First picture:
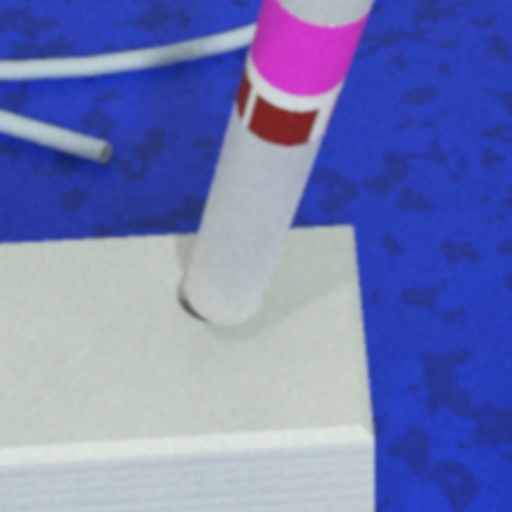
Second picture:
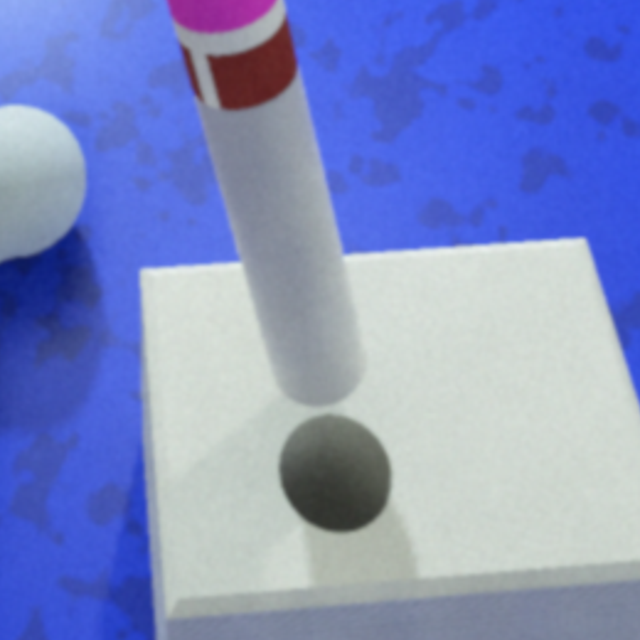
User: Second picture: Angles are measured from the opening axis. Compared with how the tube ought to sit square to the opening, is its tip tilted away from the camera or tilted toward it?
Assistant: Toward it

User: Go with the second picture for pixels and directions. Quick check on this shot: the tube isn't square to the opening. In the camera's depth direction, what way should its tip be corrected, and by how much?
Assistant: Away from the camera, 12°

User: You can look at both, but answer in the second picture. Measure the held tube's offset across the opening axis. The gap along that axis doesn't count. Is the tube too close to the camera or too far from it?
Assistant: Too far

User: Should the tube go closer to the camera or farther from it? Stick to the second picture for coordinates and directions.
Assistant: Closer

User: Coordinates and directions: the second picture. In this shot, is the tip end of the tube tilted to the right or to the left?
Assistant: It's tilted to the right.

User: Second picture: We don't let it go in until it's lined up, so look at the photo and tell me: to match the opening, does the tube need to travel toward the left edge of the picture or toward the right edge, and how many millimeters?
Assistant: Toward the right edge, 3.9 mm
